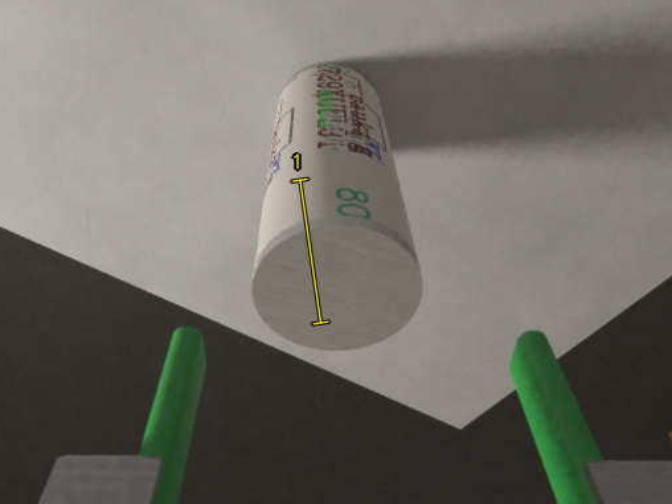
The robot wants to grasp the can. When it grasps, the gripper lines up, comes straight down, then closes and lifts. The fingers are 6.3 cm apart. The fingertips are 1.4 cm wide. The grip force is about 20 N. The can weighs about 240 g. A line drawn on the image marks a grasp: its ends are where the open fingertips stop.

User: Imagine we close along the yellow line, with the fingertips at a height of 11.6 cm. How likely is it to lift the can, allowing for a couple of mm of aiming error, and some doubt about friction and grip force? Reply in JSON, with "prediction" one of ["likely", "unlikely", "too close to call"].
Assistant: {"prediction": "likely"}
